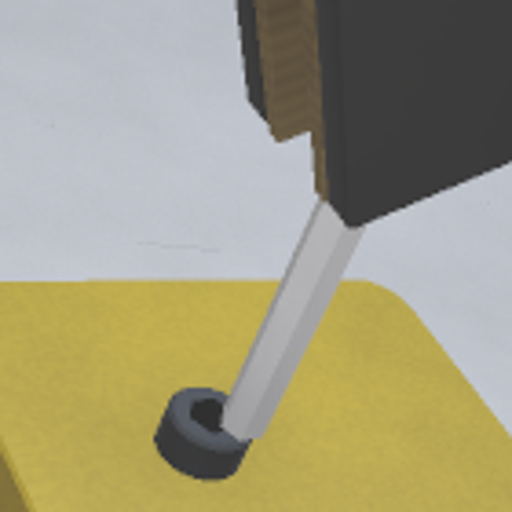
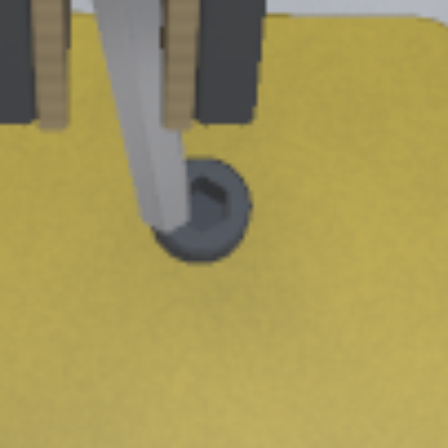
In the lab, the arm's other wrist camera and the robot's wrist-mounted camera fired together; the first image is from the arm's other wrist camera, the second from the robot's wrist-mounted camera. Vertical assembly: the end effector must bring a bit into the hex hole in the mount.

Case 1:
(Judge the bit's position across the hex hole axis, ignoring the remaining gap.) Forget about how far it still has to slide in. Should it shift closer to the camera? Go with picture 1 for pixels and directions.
No
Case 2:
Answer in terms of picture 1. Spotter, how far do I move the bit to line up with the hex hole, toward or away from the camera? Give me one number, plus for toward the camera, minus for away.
-1.6 mm
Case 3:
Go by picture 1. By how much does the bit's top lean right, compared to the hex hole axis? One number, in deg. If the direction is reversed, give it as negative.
-1
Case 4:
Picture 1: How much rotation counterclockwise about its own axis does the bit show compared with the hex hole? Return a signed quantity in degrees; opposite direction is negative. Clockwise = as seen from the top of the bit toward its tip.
1
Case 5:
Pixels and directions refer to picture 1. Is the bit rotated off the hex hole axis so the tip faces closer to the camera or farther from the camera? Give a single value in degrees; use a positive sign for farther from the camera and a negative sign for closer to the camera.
8
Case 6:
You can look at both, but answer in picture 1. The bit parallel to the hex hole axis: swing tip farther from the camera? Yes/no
No
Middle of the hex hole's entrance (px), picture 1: (213, 415)
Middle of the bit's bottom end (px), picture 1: (241, 424)
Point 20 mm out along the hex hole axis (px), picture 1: (292, 245)
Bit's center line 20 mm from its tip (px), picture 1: (315, 268)
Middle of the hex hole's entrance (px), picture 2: (201, 204)
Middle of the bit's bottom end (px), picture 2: (165, 209)
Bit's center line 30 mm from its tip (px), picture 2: (138, 55)
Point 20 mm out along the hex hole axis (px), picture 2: (217, 137)
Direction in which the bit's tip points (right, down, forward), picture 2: [0.09, 0.26, 0.96]
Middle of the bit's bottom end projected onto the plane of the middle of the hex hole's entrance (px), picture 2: (165, 213)
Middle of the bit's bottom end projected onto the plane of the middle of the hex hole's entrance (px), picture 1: (235, 438)
